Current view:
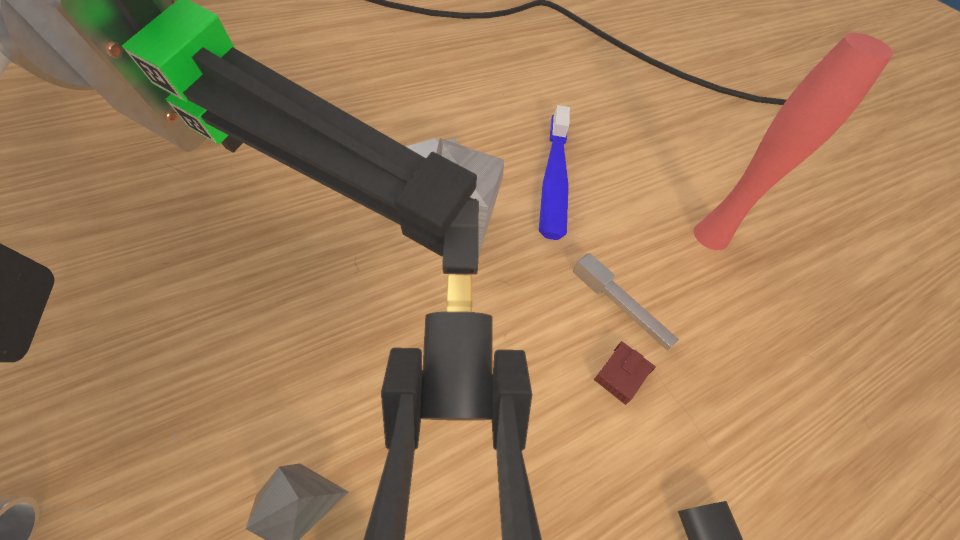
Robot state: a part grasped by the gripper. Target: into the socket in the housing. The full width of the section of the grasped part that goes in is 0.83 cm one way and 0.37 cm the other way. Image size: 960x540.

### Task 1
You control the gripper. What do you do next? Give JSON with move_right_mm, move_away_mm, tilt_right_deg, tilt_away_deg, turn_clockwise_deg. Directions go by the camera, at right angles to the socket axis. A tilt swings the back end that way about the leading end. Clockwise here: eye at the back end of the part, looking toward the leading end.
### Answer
{"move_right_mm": 0.0, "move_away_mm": 0.0, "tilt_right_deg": 0, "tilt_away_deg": 0, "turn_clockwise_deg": 0}
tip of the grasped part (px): [460, 277]
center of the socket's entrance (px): [460, 270]
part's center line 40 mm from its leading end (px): [456, 402]
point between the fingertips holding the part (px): [457, 377]
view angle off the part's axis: 69°
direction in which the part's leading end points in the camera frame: [0.01, -0.93, 0.37]
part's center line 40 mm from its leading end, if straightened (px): [456, 402]
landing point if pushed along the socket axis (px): [460, 270]
